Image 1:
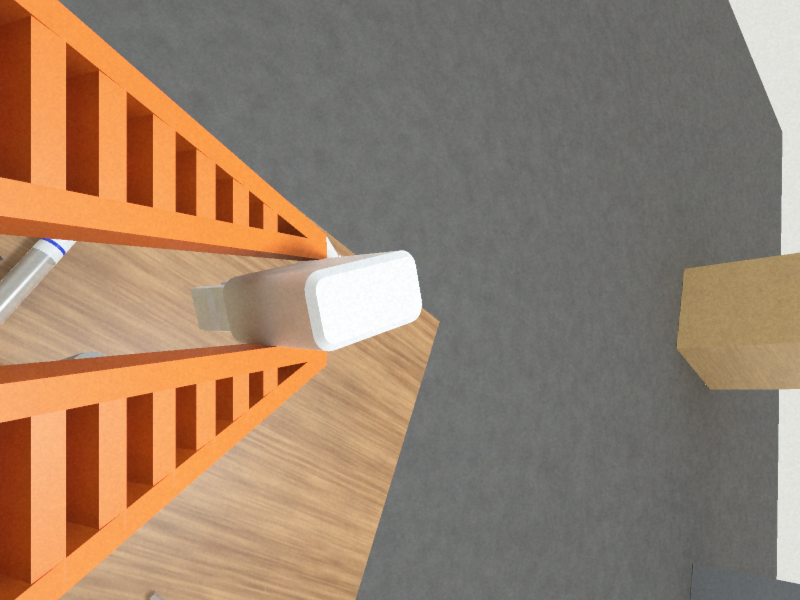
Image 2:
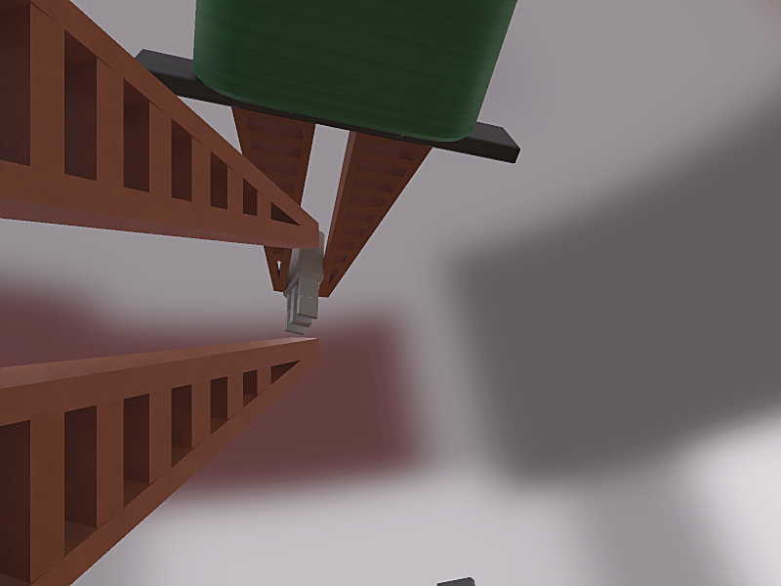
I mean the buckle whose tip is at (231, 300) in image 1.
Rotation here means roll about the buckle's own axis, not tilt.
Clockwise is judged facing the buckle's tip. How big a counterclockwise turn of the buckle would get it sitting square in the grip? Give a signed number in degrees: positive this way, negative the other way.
13

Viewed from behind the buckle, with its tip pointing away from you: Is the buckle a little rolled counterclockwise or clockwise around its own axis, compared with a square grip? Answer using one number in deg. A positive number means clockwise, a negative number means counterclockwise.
-13

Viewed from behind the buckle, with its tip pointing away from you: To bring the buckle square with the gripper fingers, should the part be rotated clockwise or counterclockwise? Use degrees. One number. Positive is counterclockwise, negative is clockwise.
-13

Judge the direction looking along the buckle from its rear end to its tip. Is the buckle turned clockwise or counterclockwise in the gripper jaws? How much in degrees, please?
13° counterclockwise
